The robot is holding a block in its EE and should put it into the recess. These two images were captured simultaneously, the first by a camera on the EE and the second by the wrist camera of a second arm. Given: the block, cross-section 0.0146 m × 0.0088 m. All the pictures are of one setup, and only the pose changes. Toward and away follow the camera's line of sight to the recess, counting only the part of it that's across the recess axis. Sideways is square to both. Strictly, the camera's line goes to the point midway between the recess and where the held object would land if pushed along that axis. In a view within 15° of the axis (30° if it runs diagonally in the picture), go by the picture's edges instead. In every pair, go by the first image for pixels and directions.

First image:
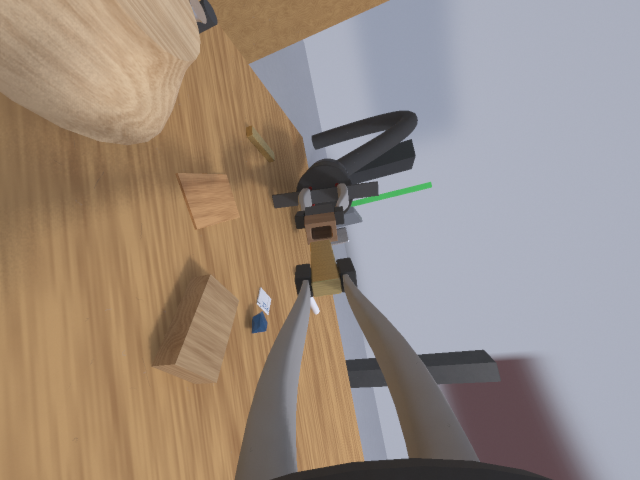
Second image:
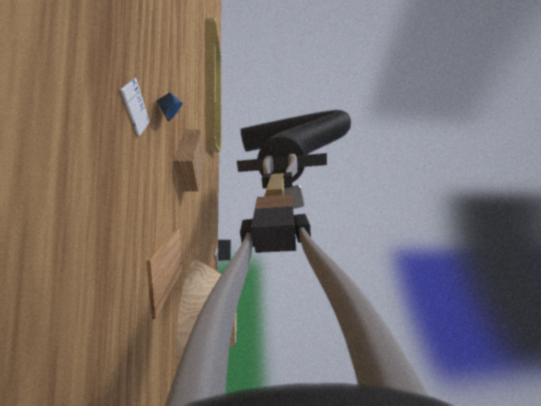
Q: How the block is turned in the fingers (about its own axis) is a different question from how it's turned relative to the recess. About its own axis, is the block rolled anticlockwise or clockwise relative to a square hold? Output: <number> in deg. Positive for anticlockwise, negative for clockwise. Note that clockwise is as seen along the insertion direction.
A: 0
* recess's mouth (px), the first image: x=321, y=232
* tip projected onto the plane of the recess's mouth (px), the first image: x=319, y=230

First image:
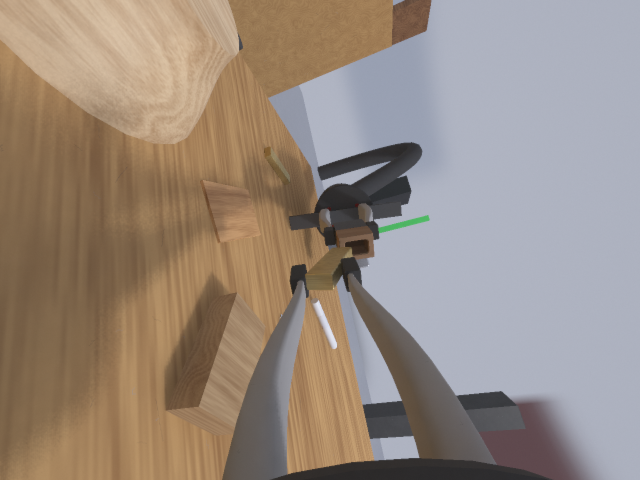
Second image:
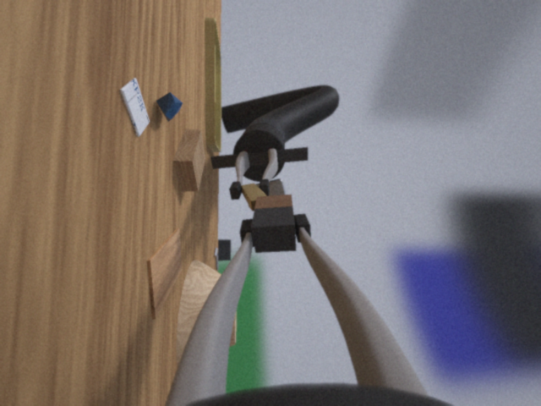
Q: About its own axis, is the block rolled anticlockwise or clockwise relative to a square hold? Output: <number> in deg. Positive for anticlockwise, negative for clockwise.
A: -2
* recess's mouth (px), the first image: x=356, y=247
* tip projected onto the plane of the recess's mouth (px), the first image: x=341, y=251
